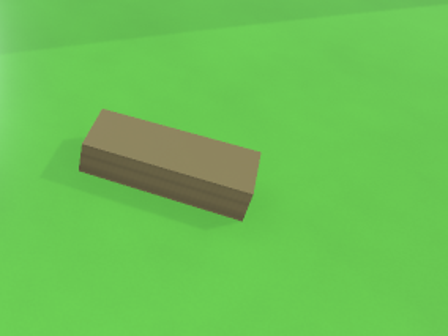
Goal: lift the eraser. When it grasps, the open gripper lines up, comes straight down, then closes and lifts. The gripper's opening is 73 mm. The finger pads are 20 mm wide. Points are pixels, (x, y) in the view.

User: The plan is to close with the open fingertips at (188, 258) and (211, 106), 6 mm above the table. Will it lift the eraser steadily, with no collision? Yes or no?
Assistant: Yes
